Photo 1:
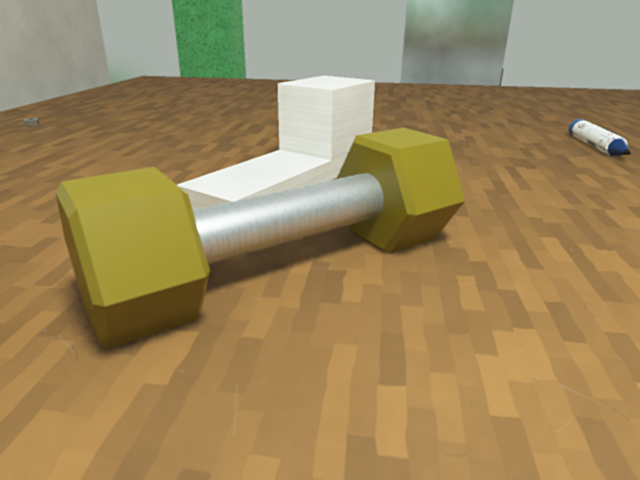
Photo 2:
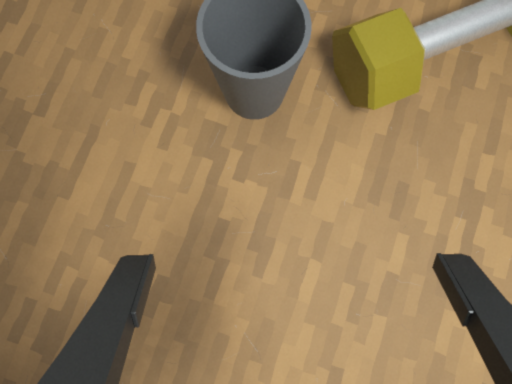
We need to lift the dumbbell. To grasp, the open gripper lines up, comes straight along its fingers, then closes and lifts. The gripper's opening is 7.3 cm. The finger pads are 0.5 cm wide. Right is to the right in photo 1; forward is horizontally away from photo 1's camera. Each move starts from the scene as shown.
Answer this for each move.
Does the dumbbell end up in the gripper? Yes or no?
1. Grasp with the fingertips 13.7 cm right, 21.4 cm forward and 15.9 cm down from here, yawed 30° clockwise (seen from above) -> No
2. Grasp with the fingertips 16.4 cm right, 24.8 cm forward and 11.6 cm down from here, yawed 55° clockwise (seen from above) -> No
